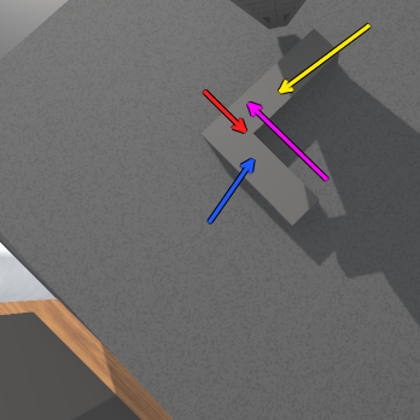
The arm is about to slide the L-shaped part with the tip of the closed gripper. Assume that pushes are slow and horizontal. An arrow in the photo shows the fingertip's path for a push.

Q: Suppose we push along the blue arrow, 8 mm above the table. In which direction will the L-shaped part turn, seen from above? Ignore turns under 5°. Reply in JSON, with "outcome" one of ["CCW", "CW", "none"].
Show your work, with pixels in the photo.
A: The push goes from (209, 221) to (251, 160).
In the photo, it goes mostly up.
The center of mass is at (272, 127).
The push's line passes through the center of mass.
Pushing up, through the center of mass, slides it with almost no turn.
Answer: {"outcome": "none"}
